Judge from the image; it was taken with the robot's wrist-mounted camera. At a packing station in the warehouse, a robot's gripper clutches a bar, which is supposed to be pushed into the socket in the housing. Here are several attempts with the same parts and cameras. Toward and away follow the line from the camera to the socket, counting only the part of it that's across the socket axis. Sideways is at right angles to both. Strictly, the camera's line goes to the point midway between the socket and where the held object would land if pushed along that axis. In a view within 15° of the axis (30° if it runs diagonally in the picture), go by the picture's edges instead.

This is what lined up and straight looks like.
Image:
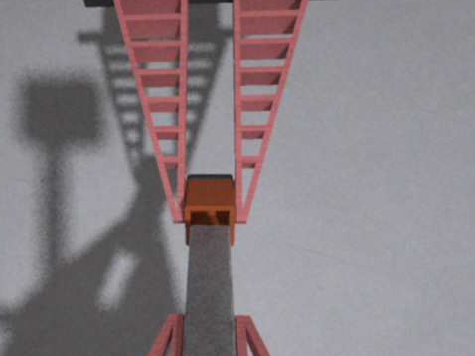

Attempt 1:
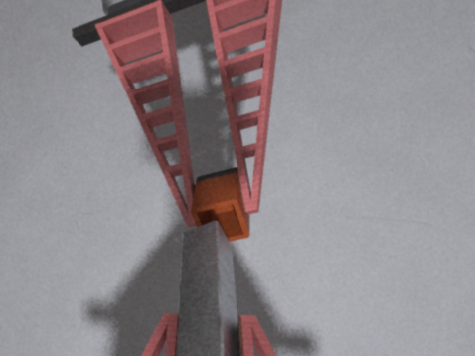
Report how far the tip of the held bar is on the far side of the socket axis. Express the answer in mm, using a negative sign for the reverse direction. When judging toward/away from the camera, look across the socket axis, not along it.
-0.8

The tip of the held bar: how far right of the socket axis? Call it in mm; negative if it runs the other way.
-4.4

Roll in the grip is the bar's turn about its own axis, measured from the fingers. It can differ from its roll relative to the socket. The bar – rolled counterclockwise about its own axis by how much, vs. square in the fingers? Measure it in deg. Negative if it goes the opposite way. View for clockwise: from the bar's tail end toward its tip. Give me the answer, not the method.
25
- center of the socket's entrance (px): (220, 223)
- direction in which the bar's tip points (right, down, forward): [0.06, -0.54, 0.84]

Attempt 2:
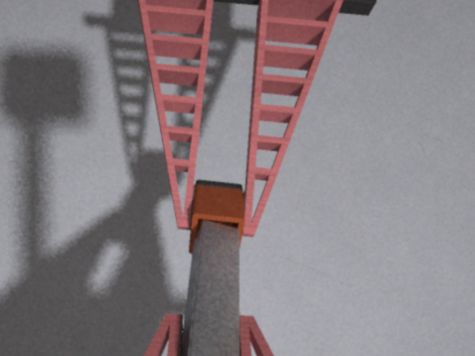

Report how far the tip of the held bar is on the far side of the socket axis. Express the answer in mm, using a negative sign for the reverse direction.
0.1

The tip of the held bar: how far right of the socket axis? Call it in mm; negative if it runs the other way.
0.0

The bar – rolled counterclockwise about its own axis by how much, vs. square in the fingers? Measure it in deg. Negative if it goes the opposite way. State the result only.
-16
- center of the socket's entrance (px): (215, 236)
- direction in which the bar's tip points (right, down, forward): [0.12, -0.56, 0.82]

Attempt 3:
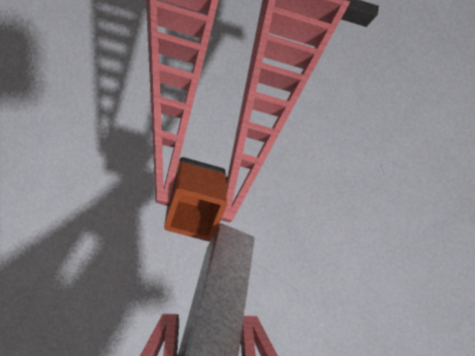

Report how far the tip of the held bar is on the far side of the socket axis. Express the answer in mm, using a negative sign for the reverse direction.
12.1

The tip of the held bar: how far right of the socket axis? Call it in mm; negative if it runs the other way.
13.5

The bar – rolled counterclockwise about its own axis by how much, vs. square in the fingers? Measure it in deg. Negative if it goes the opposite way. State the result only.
-21
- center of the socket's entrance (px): (194, 216)
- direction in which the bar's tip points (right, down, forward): [0.23, -0.51, 0.83]

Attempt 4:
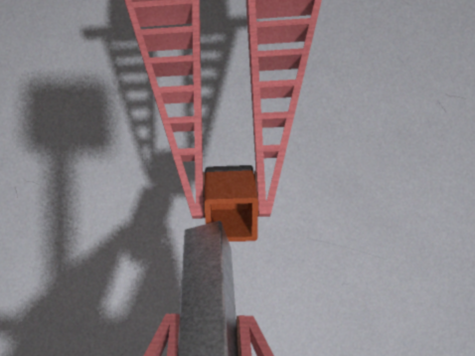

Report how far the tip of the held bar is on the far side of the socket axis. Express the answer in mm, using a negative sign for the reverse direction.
7.8

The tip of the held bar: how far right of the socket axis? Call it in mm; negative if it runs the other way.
-9.3

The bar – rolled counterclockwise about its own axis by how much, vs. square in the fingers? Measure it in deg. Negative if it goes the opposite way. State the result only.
18
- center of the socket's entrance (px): (231, 220)
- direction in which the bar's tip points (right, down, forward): [0.07, -0.55, 0.83]

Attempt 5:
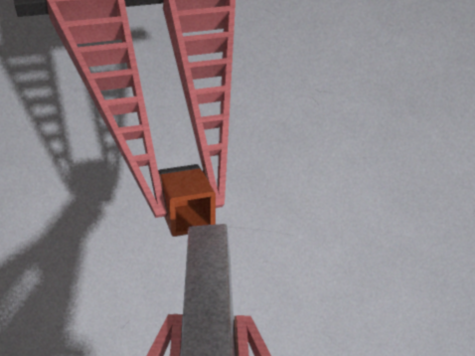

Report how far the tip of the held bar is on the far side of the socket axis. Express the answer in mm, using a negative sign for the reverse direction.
-1.0

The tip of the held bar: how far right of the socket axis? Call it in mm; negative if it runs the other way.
1.2

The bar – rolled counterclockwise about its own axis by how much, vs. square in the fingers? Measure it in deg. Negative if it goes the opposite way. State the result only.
7
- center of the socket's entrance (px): (193, 214)
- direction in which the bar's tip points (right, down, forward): [0.08, -0.54, 0.84]

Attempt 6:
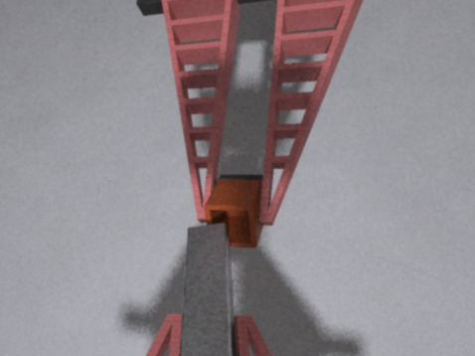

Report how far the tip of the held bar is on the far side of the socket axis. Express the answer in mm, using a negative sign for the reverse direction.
2.6

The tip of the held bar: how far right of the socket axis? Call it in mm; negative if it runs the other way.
-5.5

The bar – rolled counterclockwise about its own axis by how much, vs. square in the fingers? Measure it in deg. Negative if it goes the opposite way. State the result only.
9
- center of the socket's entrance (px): (230, 226)
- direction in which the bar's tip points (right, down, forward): [0.08, -0.54, 0.84]
